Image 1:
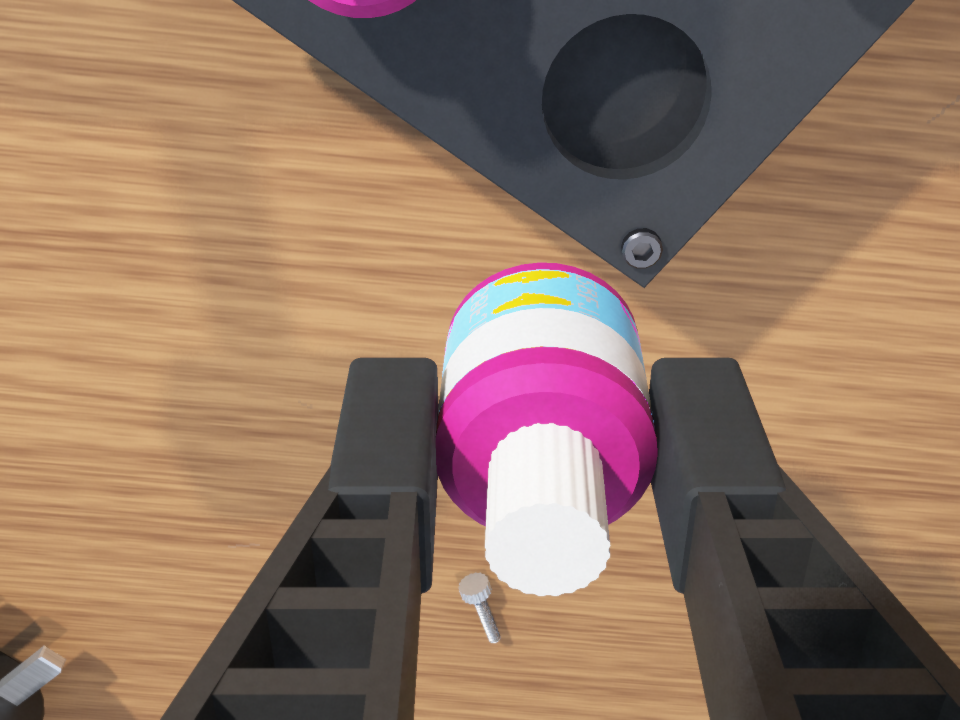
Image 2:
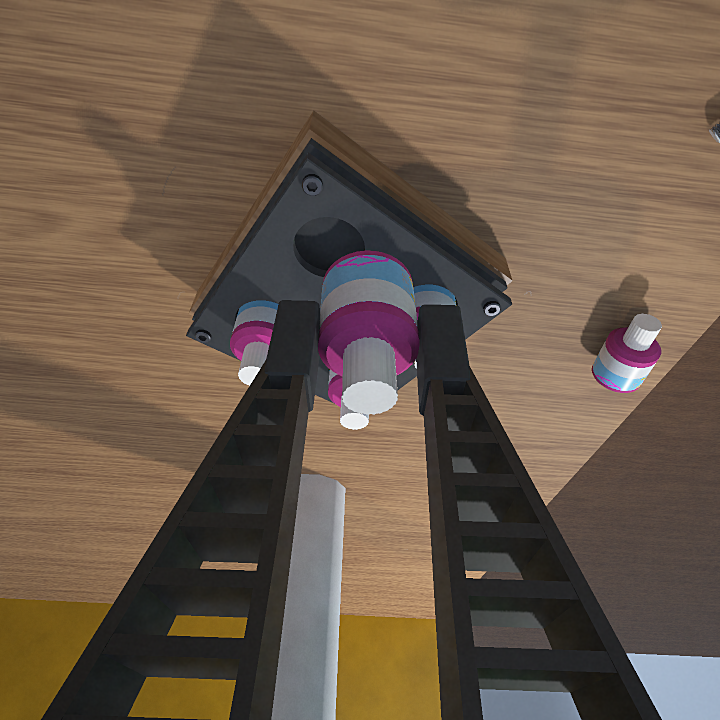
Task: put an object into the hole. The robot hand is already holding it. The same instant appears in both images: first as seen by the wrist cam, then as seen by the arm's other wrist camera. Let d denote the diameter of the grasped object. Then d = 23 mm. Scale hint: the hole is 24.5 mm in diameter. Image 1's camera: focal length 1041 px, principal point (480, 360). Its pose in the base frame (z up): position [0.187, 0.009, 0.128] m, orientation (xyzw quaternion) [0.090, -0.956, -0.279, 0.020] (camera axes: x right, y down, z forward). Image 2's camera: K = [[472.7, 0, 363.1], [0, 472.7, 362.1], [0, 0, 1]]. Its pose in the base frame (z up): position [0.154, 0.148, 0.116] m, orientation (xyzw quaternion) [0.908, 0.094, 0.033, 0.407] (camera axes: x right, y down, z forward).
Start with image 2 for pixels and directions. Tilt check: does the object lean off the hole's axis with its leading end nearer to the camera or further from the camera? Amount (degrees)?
0°
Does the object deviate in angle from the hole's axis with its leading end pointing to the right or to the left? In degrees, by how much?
Left, 1°
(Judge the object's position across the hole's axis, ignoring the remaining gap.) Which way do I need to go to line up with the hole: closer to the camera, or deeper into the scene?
Deeper into the scene.
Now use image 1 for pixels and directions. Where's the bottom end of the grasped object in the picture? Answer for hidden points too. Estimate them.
(542, 339)
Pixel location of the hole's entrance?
(626, 100)
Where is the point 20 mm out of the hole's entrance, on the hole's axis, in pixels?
(643, 151)
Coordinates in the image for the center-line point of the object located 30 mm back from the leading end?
(546, 499)
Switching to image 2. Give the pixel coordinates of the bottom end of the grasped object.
(367, 283)
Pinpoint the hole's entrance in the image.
(329, 249)
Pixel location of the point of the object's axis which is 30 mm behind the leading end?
(369, 371)
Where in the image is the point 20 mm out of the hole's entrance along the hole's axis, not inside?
(325, 286)
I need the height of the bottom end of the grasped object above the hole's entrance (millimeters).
38.9 mm
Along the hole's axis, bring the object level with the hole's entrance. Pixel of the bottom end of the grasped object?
(368, 204)
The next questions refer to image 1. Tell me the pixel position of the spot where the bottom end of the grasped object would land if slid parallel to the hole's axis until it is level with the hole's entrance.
(532, 207)
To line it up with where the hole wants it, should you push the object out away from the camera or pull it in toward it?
Pull in
